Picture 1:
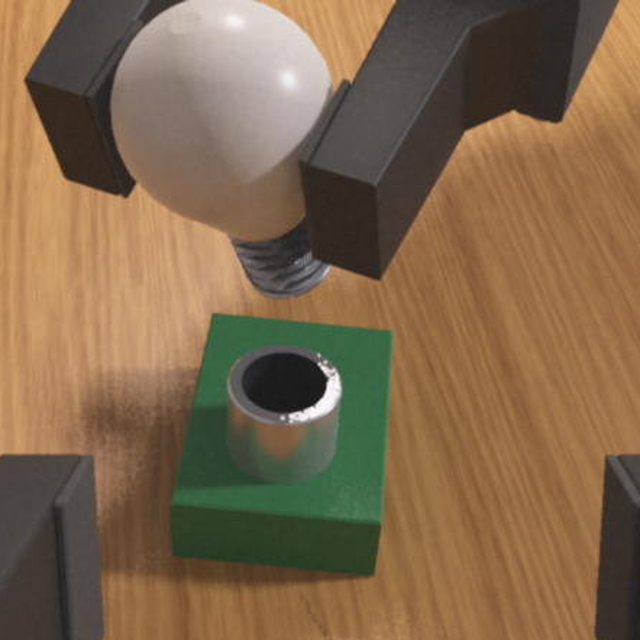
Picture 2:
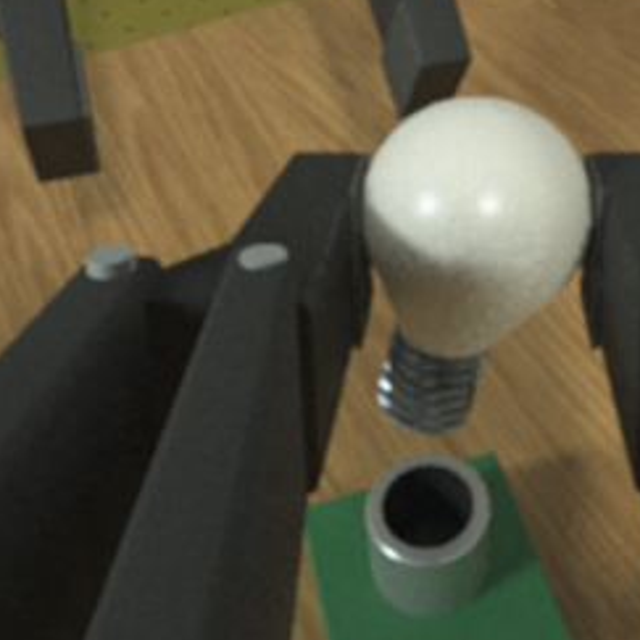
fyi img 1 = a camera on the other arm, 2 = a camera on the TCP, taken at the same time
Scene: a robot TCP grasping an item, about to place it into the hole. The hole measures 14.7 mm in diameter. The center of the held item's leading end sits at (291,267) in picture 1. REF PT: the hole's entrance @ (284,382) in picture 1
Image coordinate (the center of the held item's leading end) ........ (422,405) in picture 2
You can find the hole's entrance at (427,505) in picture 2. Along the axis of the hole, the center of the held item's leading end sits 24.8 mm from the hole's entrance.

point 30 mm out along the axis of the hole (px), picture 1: (292,242)
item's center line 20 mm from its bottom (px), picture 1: (251,175)
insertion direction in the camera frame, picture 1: [-0.07, 0.71, 0.70]
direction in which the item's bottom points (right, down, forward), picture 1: [0.25, 0.59, 0.77]
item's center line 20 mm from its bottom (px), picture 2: (455,286)
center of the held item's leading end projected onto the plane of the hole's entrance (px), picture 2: (427,507)
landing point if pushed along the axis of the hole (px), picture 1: (285,380)
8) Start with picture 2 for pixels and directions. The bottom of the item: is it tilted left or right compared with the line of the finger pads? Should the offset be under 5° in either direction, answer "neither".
left
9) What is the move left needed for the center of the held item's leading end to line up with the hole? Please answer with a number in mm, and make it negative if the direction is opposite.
0.0
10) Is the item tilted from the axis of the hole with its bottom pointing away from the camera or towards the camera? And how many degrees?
14° towards
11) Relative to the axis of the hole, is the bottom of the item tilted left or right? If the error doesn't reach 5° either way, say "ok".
left
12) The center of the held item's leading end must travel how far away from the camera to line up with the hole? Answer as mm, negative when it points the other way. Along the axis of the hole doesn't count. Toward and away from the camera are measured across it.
0.4
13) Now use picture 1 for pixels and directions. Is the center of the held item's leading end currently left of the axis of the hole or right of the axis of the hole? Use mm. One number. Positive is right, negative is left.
0.1
